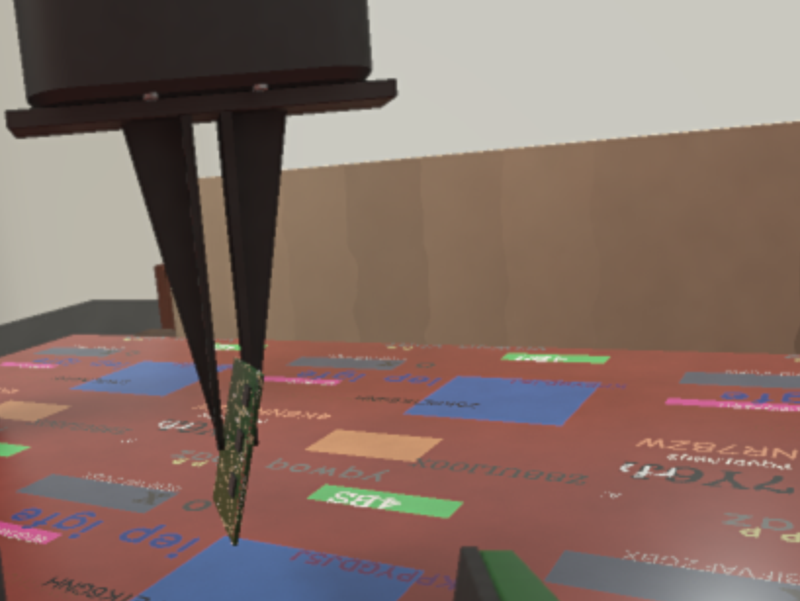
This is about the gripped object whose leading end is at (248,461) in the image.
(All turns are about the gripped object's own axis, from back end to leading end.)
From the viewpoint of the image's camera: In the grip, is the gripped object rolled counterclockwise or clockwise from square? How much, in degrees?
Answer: clockwise, 15°

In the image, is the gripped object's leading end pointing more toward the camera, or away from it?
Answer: toward

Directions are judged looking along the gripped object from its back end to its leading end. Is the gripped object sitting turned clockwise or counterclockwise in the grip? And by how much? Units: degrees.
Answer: counterclockwise, 15°
